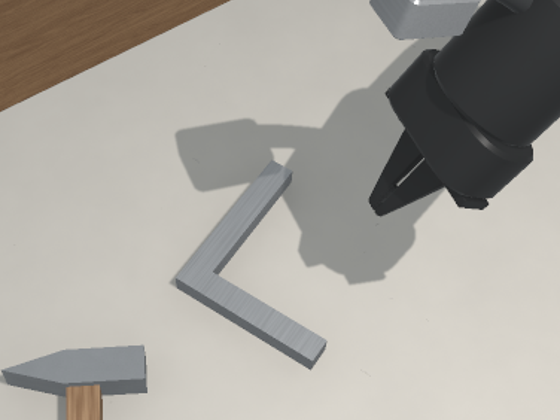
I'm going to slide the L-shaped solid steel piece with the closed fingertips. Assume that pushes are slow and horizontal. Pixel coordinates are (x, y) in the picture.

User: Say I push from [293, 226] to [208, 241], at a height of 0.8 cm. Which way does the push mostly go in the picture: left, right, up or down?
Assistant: left

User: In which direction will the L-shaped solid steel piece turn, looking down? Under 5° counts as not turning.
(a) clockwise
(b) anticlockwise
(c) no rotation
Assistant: b
